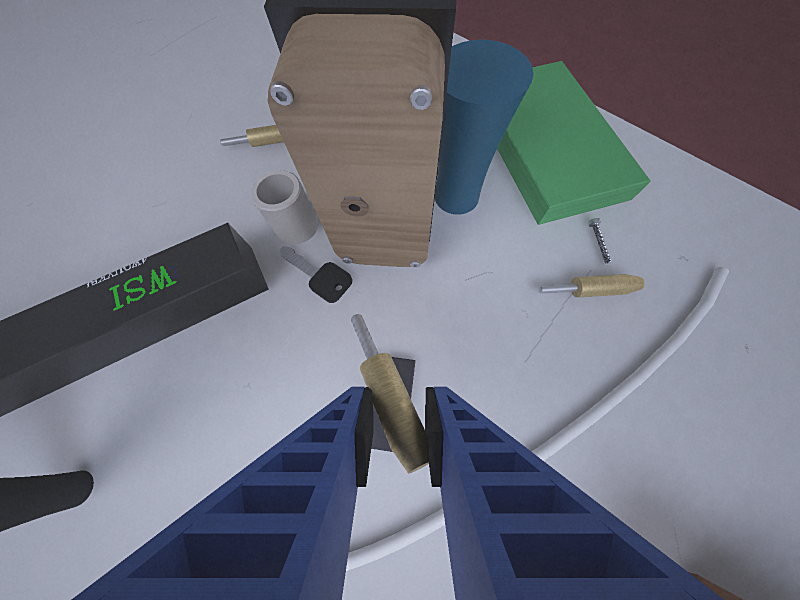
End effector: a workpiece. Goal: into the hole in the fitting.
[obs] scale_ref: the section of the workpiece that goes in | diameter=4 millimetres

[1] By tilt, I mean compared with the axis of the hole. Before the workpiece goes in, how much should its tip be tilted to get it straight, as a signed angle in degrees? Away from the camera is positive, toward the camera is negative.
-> -21°

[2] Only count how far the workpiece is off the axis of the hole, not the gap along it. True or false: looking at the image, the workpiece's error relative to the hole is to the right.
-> True

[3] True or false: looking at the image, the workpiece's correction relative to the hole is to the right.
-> False

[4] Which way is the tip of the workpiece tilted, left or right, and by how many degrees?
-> Left, 25 degrees

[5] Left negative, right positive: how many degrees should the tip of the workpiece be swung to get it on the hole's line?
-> 25°

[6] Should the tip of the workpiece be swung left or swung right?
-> It should be swung right.

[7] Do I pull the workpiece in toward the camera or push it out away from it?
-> Pull it in toward the camera, 5 mm.

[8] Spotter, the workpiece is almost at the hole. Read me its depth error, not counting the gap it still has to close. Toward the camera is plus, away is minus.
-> -5 mm

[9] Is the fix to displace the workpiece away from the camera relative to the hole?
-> No
